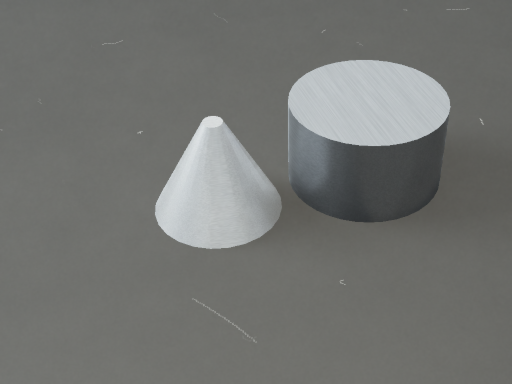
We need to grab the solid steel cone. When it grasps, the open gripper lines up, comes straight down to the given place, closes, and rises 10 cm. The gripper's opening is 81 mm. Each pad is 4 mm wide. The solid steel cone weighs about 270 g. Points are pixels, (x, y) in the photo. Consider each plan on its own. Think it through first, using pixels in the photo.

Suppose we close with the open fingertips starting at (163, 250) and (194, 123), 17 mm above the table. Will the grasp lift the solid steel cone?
Way in: clear.
The fingers overlap it by 10 mm from their tips.
They only catch its edge, so the first finger pushes it aside.
Answer: No

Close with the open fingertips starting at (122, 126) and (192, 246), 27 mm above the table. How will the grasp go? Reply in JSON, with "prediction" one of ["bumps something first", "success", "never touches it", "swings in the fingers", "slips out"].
Way in: clear.
Between the pads: nothing. They close 14 mm to the side of it.
Answer: {"prediction": "never touches it"}
